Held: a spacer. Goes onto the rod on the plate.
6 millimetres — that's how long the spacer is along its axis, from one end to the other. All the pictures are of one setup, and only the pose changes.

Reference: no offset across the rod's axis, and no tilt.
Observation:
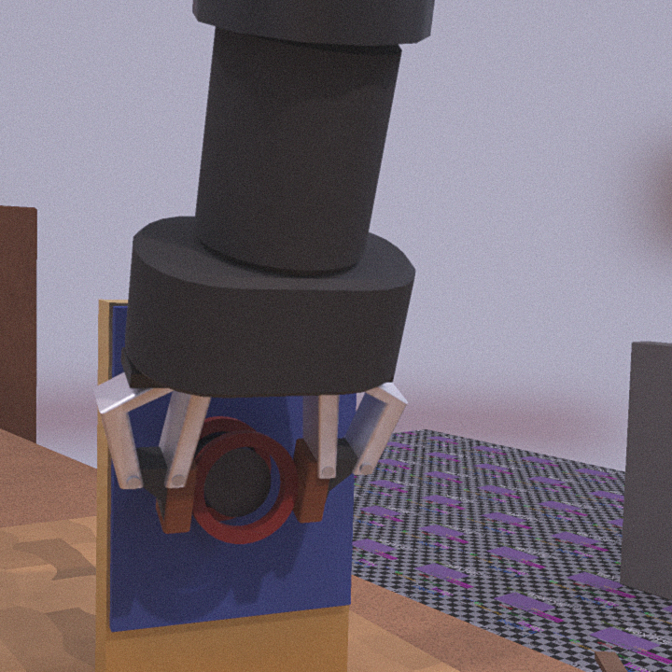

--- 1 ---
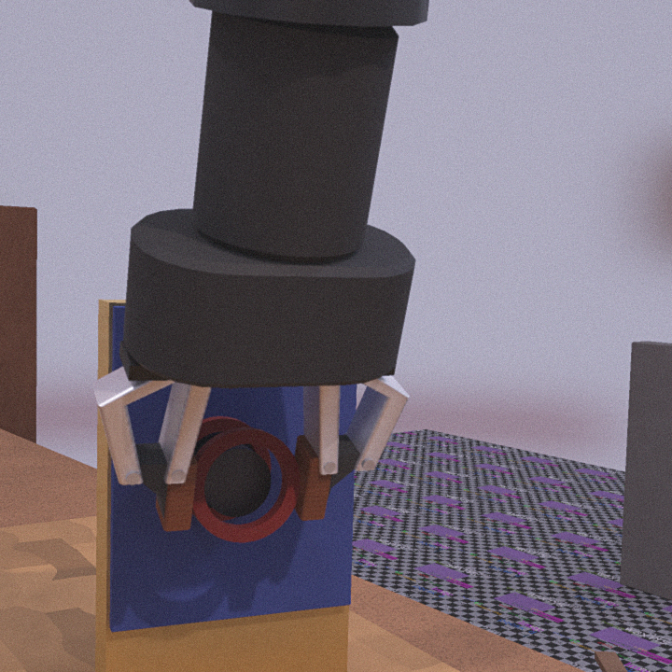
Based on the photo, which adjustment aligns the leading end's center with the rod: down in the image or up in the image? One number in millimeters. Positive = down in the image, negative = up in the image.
+1.9
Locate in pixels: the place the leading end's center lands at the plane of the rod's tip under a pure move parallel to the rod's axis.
x=235, y=478
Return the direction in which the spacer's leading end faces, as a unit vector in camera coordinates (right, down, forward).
[-0.37, -0.07, 0.93]

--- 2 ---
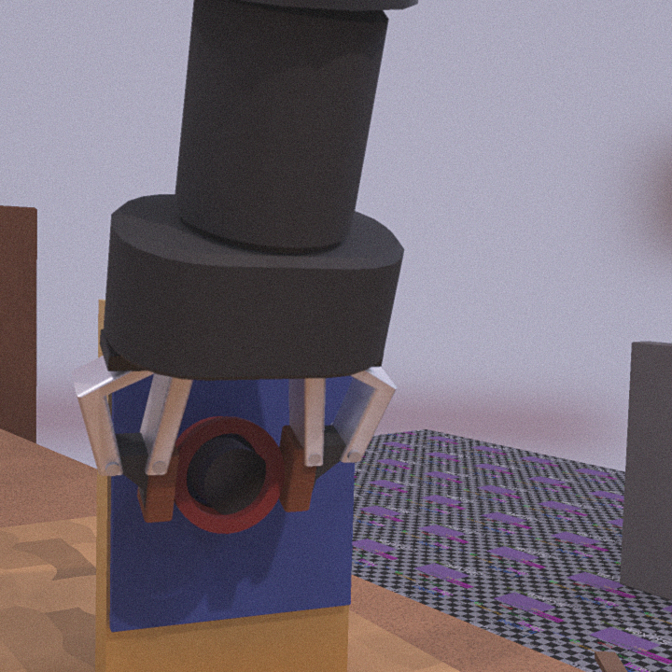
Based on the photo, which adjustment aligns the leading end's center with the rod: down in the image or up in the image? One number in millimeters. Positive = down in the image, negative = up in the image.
+6.7
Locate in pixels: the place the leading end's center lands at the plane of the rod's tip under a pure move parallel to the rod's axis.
x=217, y=466
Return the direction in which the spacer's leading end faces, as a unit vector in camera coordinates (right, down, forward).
[-0.37, -0.08, 0.93]

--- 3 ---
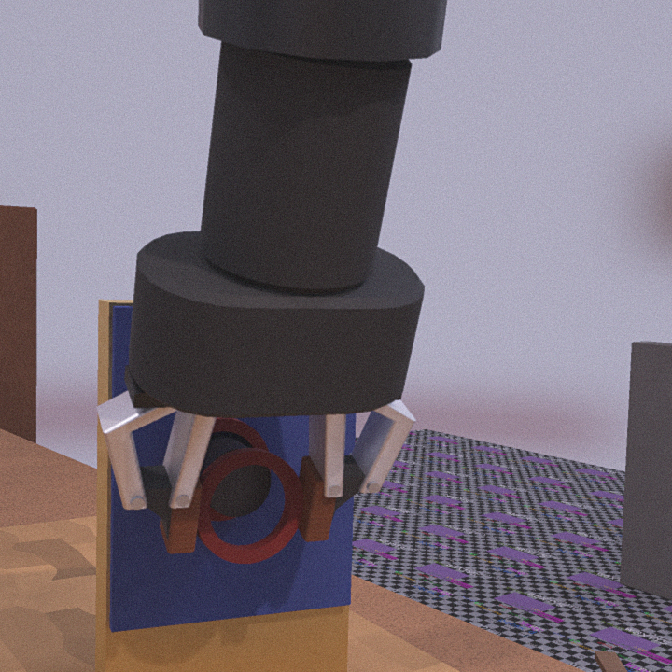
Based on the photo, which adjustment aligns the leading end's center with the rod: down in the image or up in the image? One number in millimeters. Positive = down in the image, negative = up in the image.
-5.3
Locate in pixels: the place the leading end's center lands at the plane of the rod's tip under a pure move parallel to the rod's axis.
x=237, y=497
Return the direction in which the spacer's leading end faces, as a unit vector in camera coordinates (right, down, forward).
[-0.42, -0.08, 0.90]

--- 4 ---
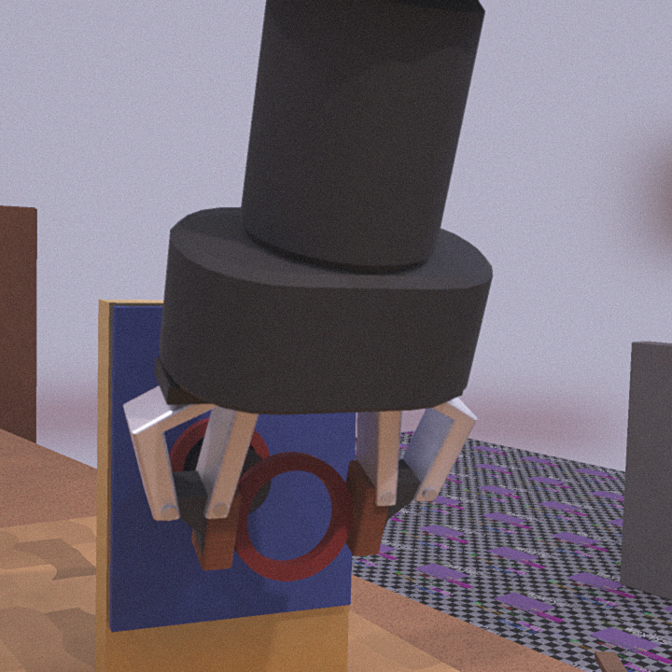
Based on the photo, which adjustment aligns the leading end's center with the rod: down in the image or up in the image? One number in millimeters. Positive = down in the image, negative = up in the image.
+0.8
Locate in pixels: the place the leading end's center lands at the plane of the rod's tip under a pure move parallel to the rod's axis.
x=243, y=480
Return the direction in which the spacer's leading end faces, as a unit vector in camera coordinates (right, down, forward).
[-0.37, -0.08, 0.92]

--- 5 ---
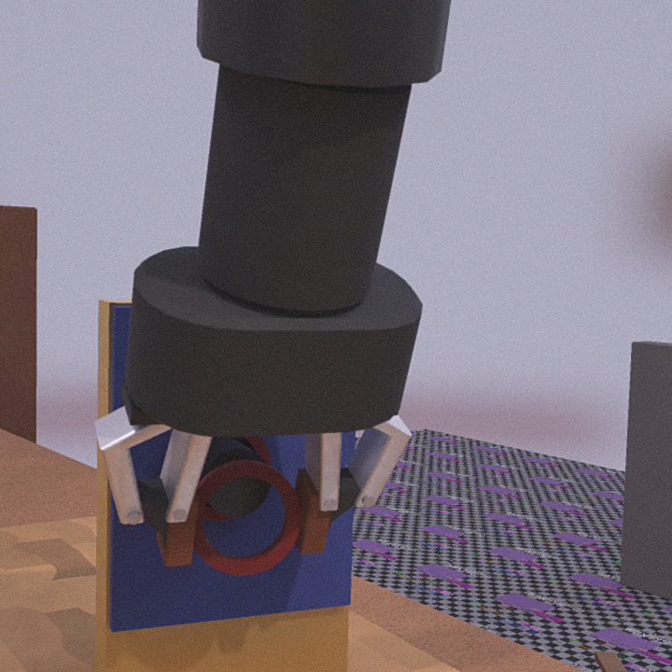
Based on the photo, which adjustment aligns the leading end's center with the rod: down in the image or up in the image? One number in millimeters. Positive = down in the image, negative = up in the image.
-9.9
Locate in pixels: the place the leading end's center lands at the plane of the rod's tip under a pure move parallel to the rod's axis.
x=236, y=509
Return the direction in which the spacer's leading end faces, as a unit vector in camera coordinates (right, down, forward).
[-0.24, -0.07, 0.97]

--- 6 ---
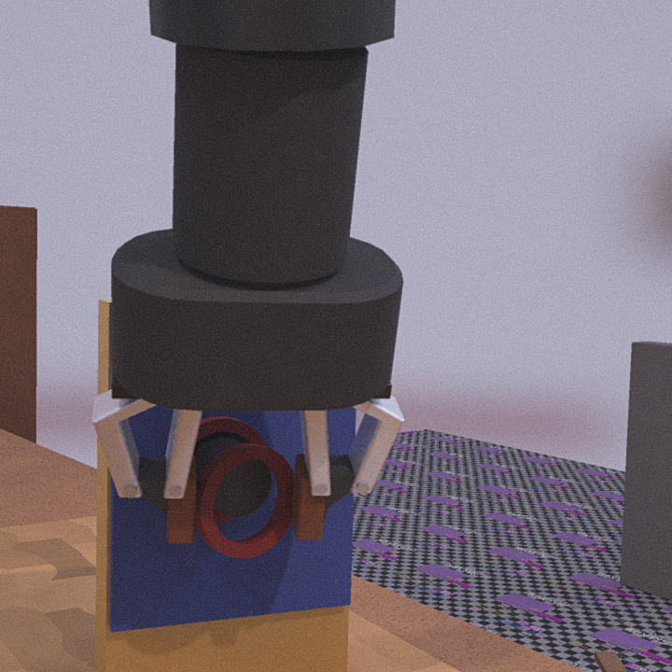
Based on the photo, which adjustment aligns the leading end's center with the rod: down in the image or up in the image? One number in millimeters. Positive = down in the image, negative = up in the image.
-4.2
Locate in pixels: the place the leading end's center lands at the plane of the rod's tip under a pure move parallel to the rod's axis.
x=236, y=494
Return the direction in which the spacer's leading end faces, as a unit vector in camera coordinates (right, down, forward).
[-0.60, -0.08, 0.80]

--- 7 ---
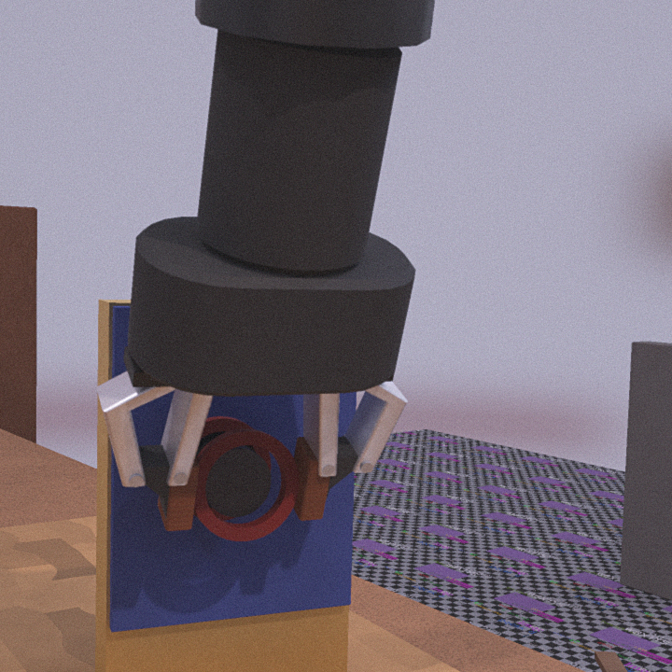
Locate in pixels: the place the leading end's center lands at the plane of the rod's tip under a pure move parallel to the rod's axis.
x=241, y=482
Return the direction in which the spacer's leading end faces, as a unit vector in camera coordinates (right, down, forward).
[-0.37, -0.08, 0.92]
